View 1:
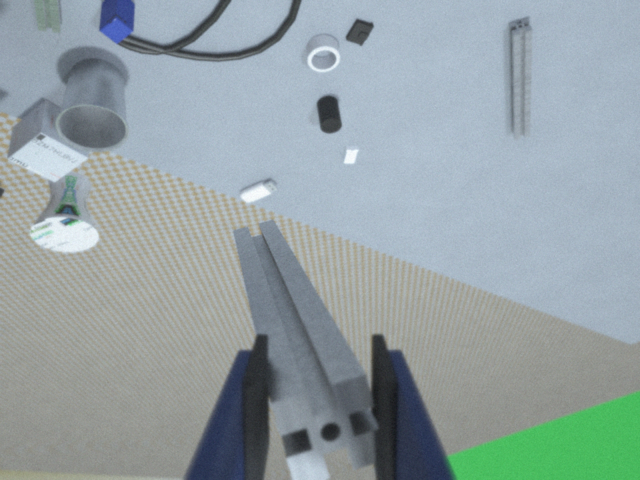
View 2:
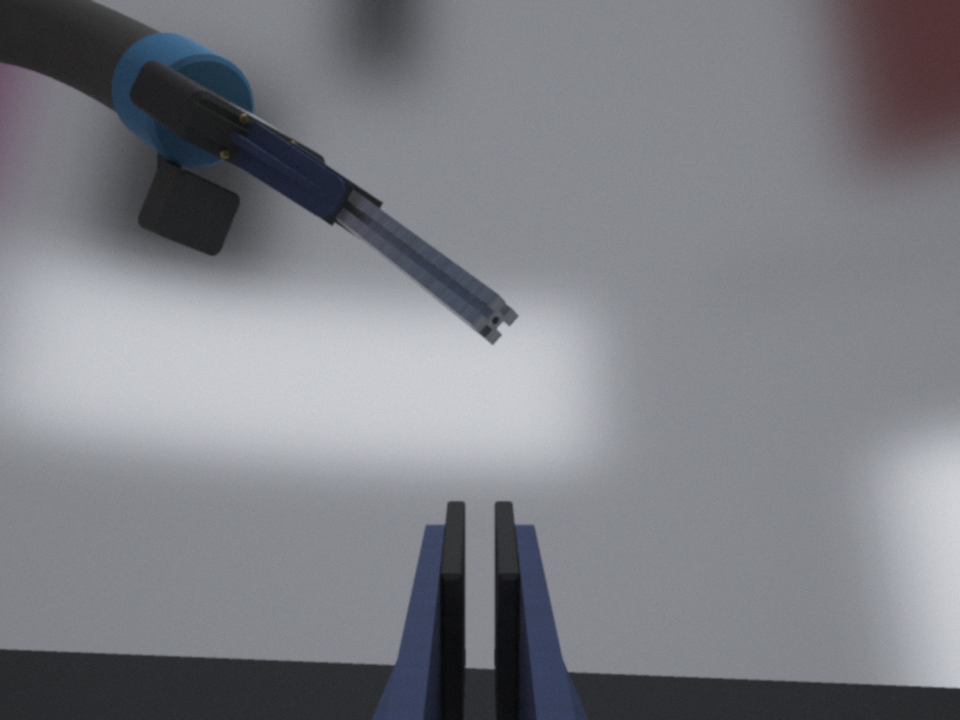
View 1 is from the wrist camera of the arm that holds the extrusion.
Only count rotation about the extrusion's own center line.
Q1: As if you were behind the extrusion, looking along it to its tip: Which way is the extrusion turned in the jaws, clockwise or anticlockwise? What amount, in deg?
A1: Anticlockwise, 14 deg

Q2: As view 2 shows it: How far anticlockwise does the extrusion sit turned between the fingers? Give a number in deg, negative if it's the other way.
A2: -14
